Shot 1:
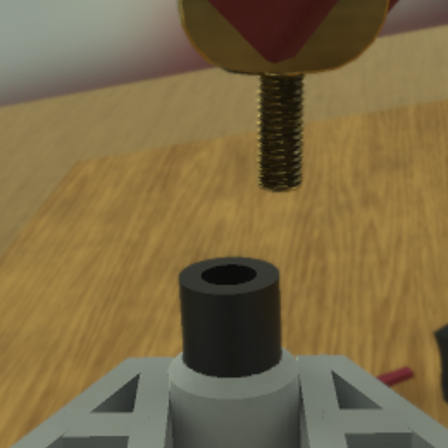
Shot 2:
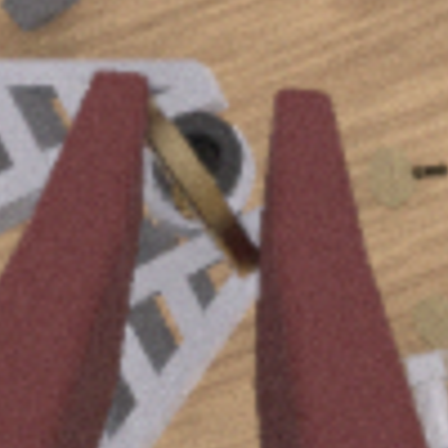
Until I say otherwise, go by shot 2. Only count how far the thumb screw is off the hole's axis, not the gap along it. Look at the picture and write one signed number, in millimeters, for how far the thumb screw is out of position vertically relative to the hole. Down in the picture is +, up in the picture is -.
+5.4 mm
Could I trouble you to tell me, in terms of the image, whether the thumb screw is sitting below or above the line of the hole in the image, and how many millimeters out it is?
Below, 5.4 mm
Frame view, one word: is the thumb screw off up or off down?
down
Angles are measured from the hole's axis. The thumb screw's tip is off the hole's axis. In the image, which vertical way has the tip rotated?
Up
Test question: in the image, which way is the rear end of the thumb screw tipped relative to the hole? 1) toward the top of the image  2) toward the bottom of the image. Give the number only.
2
